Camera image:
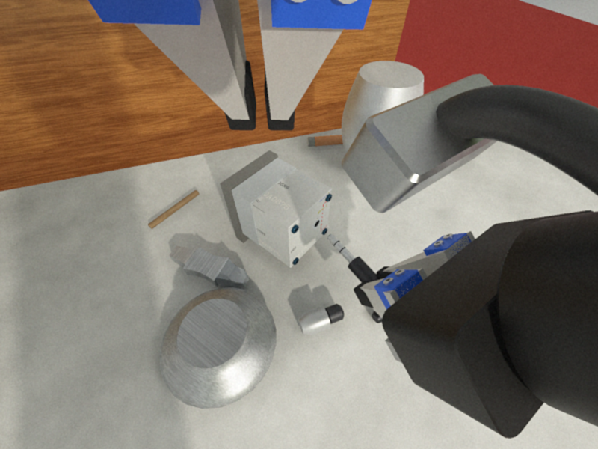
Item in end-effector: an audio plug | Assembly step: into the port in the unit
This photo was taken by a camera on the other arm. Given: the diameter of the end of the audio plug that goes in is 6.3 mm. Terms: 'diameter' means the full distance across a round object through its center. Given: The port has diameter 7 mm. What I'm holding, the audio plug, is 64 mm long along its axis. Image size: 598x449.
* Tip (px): (329, 236)
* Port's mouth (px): (316, 223)
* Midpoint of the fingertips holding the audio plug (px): (373, 285)
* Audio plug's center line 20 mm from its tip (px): (345, 253)
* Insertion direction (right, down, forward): [-0.77, -0.50, 0.40]
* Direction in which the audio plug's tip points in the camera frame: [-0.57, -0.65, 0.50]
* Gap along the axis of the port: 14.3 mm
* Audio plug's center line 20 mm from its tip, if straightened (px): (350, 248)
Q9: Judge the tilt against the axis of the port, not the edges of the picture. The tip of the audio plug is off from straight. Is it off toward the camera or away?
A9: away
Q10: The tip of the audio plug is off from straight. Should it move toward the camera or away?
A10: toward
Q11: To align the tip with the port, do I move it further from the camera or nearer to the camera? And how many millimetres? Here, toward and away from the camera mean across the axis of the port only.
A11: Unclear from this view: probably between 6.0 mm nearer and 4.0 mm further. A closer look or another angle would help.
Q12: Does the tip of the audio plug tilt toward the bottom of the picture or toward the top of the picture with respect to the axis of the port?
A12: Up
